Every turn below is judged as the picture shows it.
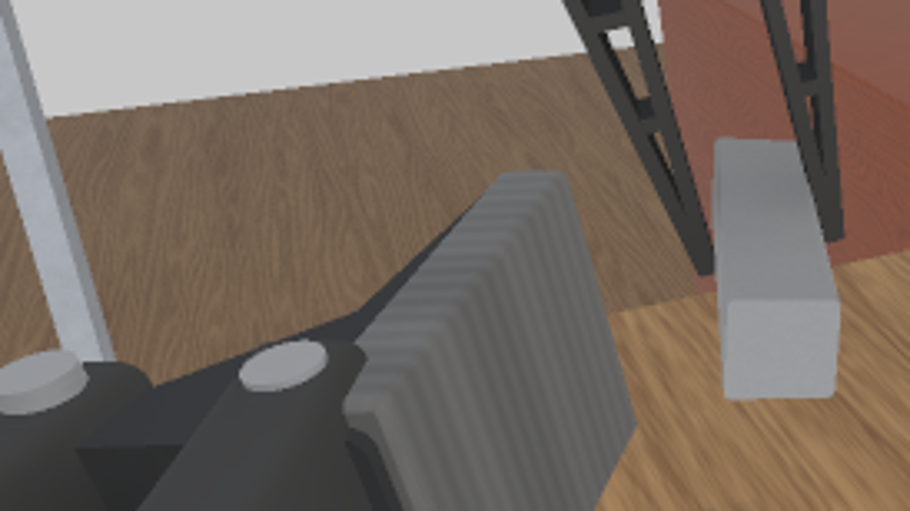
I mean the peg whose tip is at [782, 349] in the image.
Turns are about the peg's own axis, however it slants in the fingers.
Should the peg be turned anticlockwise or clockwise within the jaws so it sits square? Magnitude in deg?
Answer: 17 degrees anticlockwise
